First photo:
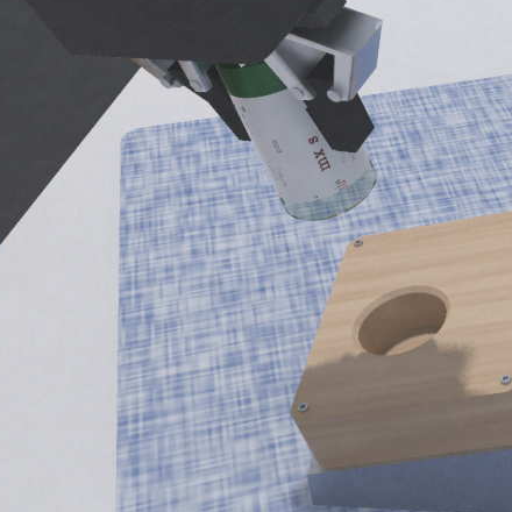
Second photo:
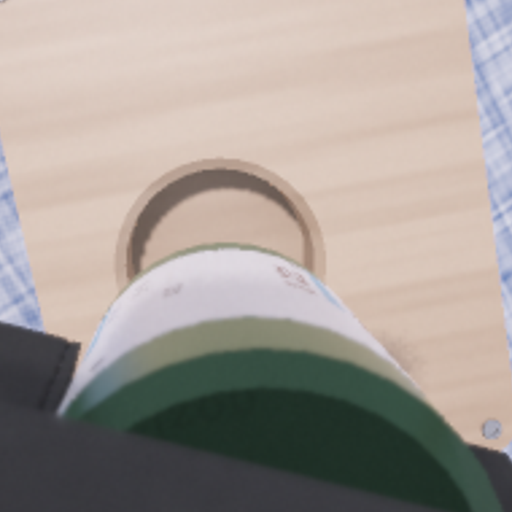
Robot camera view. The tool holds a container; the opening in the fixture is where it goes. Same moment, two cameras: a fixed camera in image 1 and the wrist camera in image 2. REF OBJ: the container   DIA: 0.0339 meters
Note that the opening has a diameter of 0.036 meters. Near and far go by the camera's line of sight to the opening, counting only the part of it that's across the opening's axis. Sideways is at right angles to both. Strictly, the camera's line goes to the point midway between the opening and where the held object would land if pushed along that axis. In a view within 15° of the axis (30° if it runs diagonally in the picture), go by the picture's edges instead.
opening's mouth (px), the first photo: (400, 319)
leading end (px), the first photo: (332, 194)
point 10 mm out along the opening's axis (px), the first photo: (392, 300)
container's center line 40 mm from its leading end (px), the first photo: (289, 97)
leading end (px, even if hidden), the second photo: (225, 374)
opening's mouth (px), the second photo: (221, 265)
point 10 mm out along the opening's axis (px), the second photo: (222, 273)
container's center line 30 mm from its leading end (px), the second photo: (237, 450)
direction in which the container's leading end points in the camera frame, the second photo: [-0.06, -0.20, 0.98]
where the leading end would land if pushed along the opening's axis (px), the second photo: (213, 292)
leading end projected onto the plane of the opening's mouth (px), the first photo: (392, 328)

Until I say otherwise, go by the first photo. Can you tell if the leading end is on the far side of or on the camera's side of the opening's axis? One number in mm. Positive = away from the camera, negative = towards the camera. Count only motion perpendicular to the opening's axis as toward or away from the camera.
-3

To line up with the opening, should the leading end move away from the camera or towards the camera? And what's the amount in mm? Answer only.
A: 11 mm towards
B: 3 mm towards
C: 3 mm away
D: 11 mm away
C

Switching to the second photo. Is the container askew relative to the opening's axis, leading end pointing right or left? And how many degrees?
0°

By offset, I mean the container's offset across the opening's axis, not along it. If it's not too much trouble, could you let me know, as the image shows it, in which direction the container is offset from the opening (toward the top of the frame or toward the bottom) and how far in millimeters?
Toward the bottom of the frame, 5 mm

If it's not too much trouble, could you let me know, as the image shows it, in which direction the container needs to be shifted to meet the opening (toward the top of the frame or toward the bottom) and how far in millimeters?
Toward the top of the frame, 5 mm
